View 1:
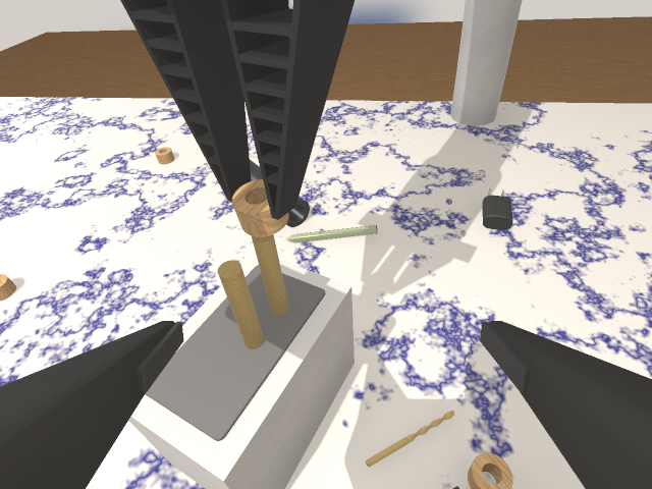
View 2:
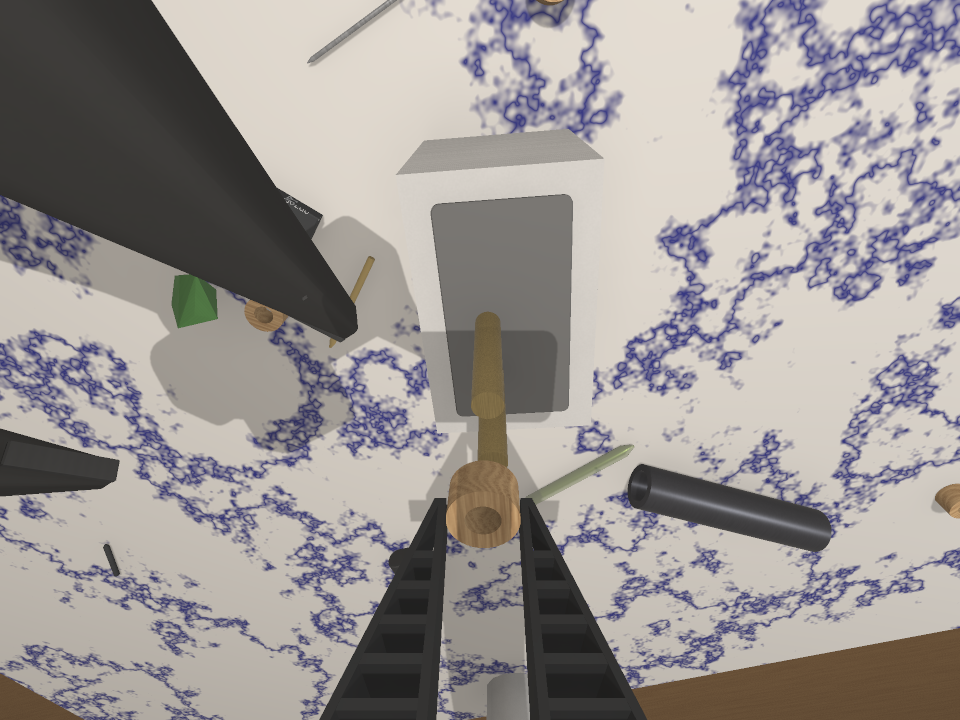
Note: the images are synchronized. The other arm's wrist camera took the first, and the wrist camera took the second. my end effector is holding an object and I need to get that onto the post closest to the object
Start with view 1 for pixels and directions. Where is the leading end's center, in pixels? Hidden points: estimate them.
(265, 219)

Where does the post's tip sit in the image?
(262, 235)

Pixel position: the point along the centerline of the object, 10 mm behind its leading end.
(259, 202)

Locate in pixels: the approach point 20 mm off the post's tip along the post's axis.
(253, 198)

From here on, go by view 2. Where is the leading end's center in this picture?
(484, 487)

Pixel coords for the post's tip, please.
(492, 463)

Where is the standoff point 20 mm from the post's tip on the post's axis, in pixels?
(493, 514)

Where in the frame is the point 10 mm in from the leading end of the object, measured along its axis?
(483, 511)

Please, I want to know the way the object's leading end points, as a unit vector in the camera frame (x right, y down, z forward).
[0.02, -0.43, 0.90]

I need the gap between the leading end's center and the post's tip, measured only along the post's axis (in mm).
9.0

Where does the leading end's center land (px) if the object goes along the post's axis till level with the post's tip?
(484, 466)

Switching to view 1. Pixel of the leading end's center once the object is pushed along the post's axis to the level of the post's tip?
(268, 235)

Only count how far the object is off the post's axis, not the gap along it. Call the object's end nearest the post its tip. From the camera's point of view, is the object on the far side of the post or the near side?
The near side

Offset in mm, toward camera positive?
1.3 mm

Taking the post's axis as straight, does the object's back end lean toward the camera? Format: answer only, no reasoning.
yes

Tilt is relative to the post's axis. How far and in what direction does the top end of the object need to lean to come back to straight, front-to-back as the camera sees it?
4.3° away from the camera
